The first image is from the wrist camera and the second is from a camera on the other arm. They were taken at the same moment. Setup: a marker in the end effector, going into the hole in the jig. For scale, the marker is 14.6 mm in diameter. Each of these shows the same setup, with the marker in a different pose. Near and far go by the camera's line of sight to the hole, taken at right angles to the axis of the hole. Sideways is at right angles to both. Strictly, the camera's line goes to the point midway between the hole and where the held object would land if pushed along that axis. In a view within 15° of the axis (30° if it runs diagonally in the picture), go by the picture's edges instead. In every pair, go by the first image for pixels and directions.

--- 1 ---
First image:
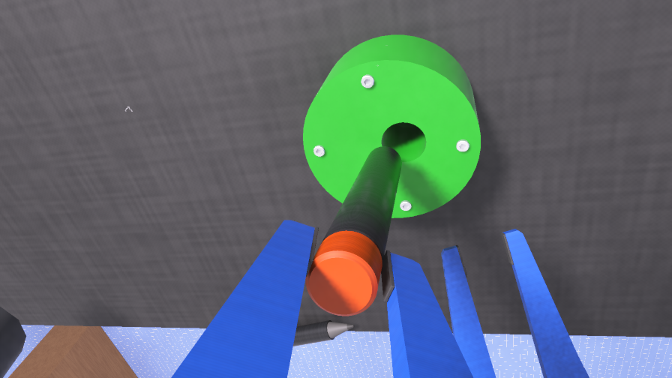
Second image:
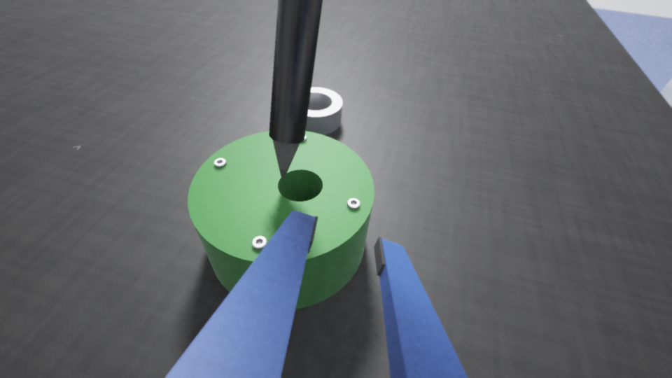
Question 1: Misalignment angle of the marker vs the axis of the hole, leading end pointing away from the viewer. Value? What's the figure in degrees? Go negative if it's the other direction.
+16

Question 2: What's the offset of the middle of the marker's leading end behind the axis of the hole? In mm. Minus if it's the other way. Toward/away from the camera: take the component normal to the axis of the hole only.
+4

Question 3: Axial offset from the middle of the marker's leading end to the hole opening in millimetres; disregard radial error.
4 mm

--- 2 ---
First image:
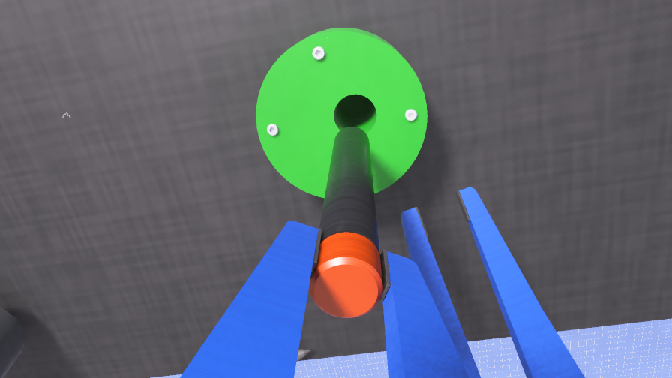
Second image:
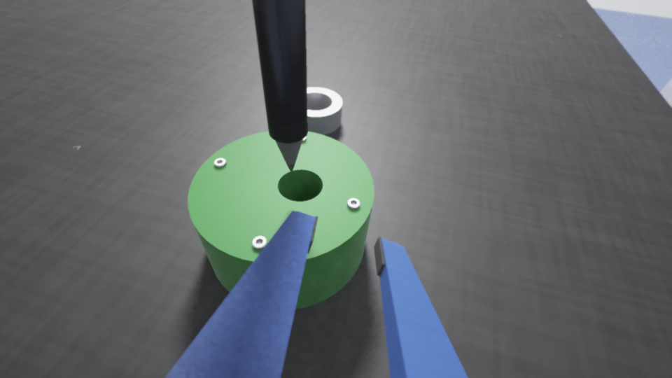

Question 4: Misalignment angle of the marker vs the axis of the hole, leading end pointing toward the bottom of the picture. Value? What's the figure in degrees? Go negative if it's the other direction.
0

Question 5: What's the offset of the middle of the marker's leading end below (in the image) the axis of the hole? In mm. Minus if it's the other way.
+4

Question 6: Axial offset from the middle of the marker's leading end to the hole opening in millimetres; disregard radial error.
12 mm

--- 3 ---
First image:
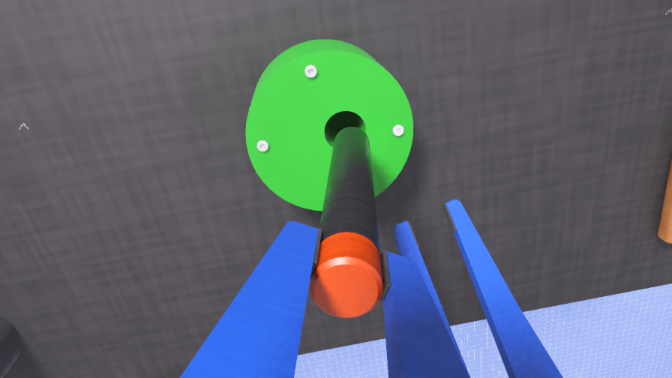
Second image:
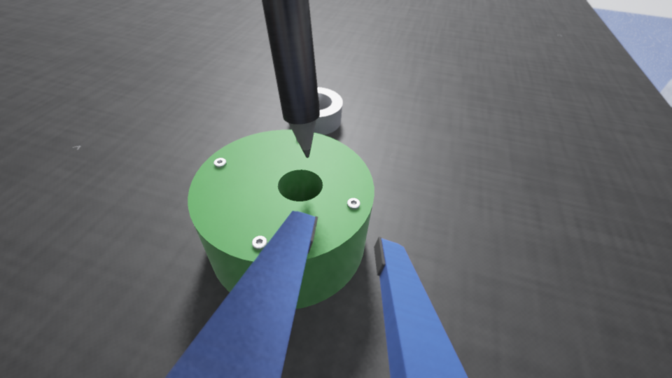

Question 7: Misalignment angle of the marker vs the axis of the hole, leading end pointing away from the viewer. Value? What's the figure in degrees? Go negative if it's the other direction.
+6

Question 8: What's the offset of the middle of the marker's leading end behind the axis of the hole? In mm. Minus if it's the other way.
-4

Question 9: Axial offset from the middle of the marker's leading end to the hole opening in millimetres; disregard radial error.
14 mm
